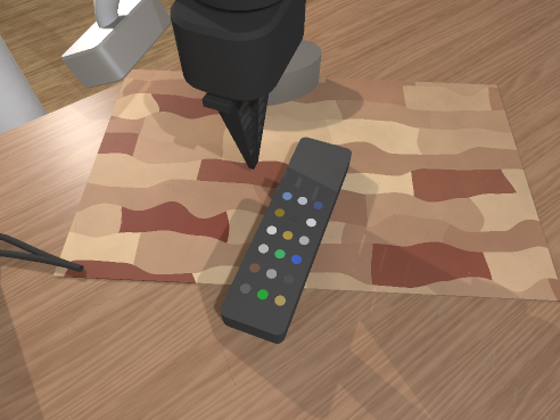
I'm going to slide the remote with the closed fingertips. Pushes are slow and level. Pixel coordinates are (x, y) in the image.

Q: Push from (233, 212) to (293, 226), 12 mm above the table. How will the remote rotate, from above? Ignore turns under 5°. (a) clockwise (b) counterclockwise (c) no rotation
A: c
